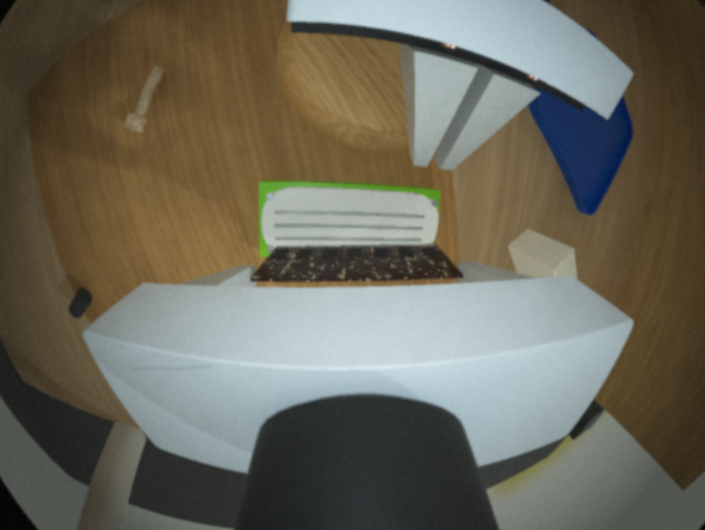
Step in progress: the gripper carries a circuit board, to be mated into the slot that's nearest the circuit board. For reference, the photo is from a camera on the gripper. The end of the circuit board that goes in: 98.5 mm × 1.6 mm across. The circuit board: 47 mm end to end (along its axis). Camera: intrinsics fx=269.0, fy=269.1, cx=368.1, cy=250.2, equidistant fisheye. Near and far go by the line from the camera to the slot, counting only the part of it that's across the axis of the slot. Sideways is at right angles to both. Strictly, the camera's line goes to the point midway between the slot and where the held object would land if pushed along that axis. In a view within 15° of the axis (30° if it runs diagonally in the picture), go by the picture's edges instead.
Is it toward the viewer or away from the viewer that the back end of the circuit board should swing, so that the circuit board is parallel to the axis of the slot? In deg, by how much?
away, 5°
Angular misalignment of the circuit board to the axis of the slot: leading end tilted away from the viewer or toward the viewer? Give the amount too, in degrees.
away, 5°
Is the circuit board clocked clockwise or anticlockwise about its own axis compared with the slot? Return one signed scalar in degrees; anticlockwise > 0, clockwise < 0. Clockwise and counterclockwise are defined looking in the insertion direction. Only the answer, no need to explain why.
5
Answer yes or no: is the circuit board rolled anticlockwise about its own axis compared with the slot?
yes
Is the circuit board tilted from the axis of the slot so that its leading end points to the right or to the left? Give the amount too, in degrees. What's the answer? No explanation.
right, 9°
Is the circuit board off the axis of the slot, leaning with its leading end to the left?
no
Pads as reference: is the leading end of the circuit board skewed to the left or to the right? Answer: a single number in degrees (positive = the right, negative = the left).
0
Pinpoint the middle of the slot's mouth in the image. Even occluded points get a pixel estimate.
(352, 239)
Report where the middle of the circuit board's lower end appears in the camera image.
(356, 245)
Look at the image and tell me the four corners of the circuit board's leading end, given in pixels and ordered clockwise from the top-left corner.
(280, 245), (432, 243), (431, 246), (280, 248)
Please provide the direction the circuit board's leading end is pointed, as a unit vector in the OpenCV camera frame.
[-0.05, -0.33, 0.94]
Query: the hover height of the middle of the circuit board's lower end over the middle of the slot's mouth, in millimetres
13.9 mm
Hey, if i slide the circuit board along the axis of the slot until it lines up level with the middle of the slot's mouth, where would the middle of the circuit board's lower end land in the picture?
(352, 239)
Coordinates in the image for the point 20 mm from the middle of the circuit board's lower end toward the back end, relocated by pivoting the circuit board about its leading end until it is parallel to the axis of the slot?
(363, 257)
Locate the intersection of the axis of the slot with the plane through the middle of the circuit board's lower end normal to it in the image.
(355, 245)
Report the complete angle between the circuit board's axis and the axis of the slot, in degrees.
10°
